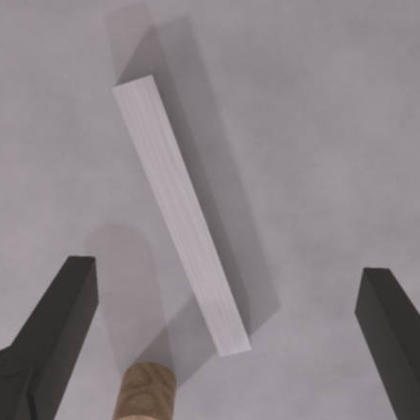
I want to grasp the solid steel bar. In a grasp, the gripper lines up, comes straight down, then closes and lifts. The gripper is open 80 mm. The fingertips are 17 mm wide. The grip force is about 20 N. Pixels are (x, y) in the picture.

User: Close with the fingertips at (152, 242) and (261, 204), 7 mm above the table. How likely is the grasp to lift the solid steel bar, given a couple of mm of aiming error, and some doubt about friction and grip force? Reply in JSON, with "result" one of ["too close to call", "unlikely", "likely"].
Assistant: {"result": "likely"}
